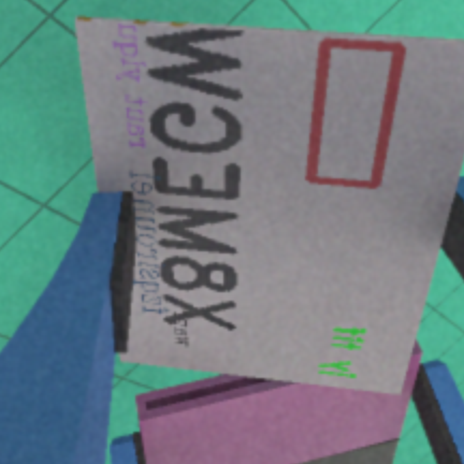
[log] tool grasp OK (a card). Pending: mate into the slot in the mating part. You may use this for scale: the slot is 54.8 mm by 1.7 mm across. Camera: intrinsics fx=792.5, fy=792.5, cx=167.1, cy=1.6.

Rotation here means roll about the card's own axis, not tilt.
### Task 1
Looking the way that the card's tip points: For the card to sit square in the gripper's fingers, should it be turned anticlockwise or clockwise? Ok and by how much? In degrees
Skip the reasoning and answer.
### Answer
9° anticlockwise
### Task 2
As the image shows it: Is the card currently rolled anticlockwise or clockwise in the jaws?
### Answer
Clockwise
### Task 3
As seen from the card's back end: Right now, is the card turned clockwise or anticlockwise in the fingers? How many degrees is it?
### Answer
9° clockwise
